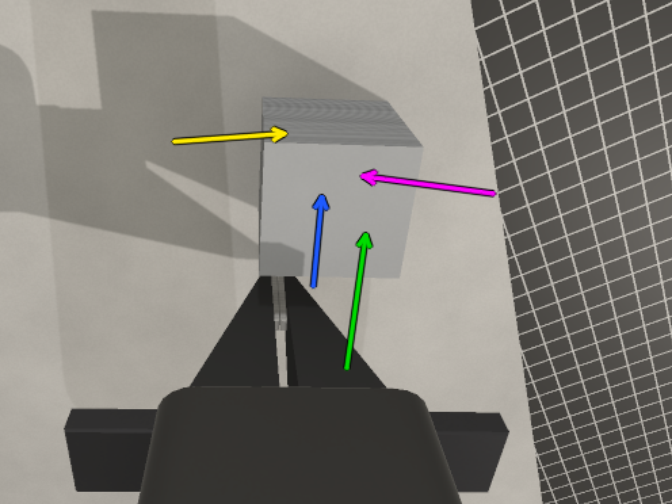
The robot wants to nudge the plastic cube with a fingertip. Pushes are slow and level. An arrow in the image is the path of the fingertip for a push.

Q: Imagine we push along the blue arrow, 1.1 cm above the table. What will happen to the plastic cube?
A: It slides along with almost no turn.
